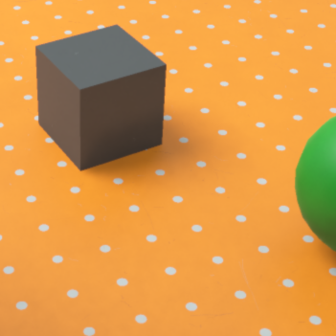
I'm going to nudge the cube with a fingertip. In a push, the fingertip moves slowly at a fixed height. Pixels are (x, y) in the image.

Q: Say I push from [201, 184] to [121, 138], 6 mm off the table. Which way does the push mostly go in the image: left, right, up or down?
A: left

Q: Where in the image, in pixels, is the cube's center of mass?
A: [99, 95]

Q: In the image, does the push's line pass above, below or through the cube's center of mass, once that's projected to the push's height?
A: Through it

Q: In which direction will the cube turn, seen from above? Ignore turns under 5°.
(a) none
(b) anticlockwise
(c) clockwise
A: a
